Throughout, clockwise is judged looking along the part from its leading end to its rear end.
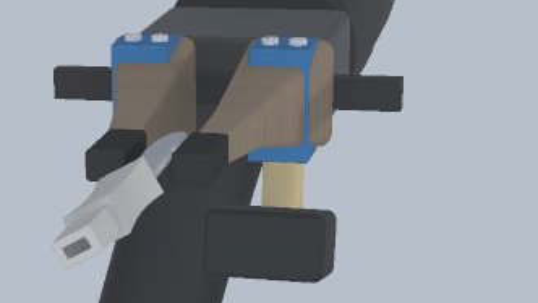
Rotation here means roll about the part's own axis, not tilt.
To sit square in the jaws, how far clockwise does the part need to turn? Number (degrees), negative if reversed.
29.3
